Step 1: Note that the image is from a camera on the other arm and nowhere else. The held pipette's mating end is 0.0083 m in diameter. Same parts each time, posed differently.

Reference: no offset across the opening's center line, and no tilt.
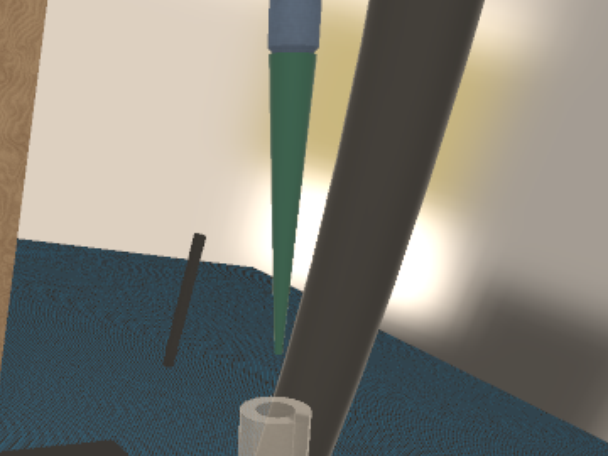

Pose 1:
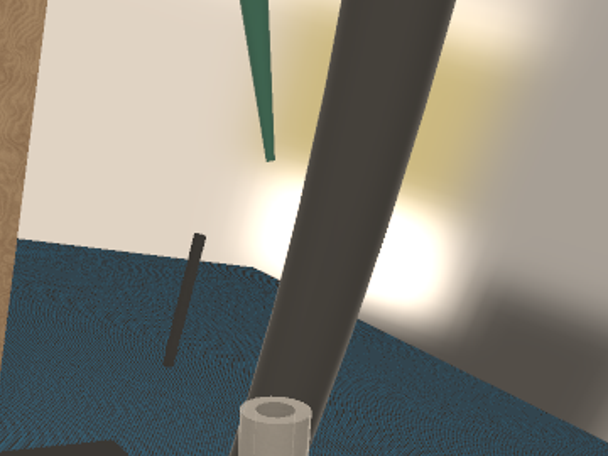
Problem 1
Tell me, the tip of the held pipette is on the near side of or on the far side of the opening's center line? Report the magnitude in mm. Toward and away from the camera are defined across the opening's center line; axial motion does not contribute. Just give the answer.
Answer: 0.6 mm to the near side

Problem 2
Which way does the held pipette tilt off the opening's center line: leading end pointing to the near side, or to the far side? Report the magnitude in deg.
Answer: 6° to the far side

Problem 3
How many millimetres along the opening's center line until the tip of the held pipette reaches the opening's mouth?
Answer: 49.2 mm

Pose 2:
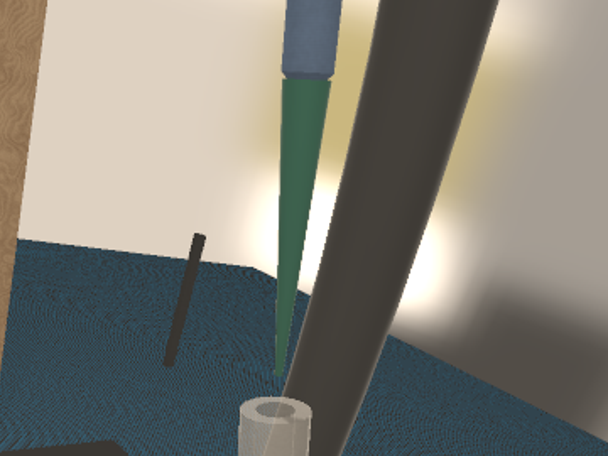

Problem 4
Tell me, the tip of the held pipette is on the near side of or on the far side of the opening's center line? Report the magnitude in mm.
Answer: 2.1 mm to the near side

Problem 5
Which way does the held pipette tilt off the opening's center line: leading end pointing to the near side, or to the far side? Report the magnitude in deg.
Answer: 4° to the far side

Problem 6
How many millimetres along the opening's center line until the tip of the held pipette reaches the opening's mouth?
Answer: 8.7 mm

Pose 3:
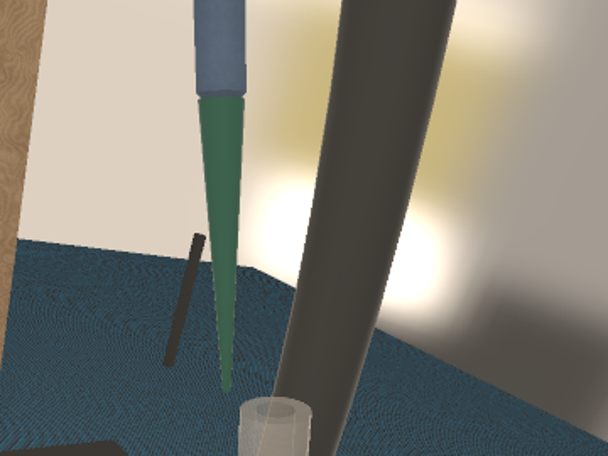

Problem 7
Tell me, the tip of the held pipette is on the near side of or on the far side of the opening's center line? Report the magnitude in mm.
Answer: 4.8 mm to the near side

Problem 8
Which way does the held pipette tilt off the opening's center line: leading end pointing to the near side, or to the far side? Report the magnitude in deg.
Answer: 3° to the near side

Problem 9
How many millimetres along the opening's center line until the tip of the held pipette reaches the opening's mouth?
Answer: 5.8 mm

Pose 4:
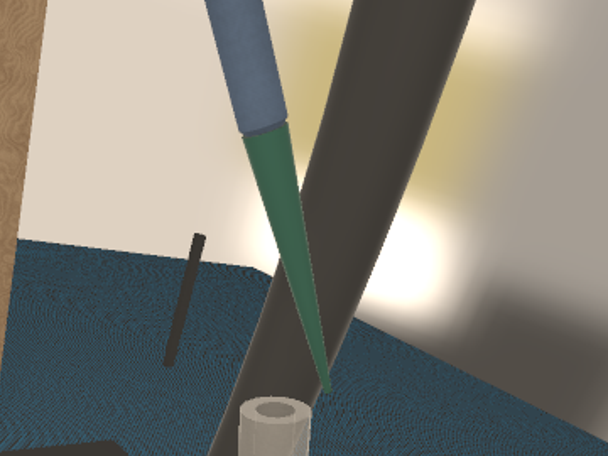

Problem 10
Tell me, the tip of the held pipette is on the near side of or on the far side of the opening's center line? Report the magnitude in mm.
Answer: 2.6 mm to the far side

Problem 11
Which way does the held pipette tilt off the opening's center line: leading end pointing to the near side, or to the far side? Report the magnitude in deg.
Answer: 10° to the far side

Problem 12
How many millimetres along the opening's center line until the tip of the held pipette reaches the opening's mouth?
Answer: 3.8 mm

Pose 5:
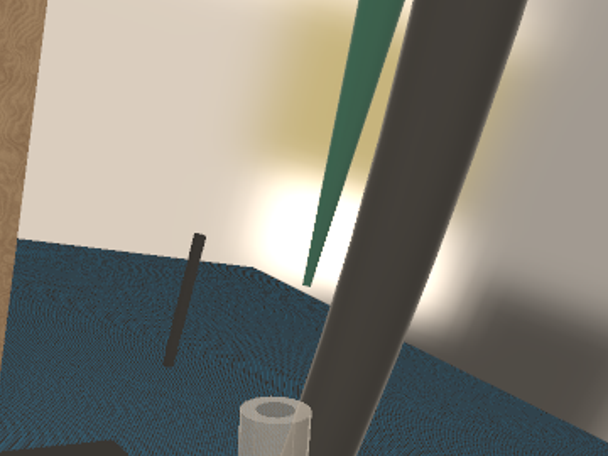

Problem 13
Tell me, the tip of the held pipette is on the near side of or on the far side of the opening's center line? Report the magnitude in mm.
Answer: 1.4 mm to the near side

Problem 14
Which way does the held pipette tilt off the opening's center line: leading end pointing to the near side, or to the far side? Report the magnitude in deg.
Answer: 7° to the near side

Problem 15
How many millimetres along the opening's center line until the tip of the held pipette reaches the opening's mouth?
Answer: 27.0 mm

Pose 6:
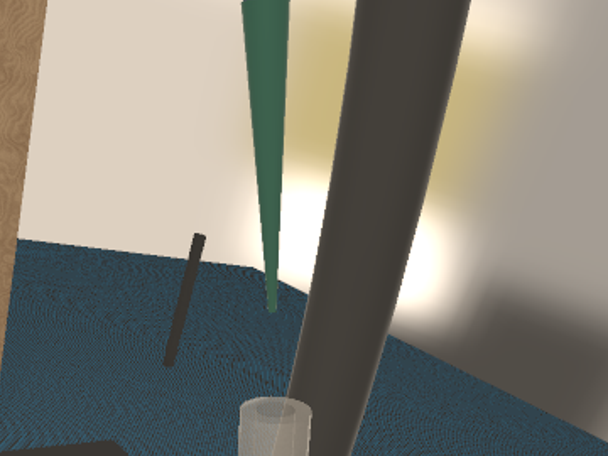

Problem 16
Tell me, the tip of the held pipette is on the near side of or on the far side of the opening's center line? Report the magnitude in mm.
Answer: 3.2 mm to the far side

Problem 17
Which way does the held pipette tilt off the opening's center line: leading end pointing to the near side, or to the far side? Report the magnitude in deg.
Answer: 2° to the far side

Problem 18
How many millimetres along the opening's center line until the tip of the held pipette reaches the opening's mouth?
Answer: 20.5 mm

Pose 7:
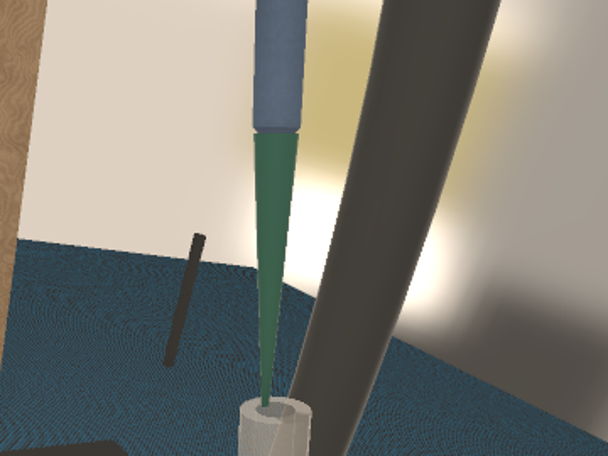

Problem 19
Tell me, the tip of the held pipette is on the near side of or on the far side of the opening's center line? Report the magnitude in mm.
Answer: 0.9 mm to the far side

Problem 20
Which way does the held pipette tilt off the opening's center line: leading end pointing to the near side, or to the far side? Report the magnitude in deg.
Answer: 0°

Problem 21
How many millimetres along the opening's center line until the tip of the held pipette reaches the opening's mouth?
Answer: 0.5 mm
